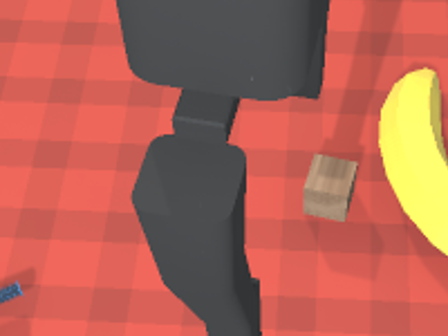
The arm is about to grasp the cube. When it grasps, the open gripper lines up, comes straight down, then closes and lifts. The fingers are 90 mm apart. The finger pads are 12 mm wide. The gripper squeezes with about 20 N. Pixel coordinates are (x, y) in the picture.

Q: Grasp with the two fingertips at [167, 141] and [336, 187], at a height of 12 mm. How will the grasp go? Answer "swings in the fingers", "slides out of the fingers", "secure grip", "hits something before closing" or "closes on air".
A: hits something before closing
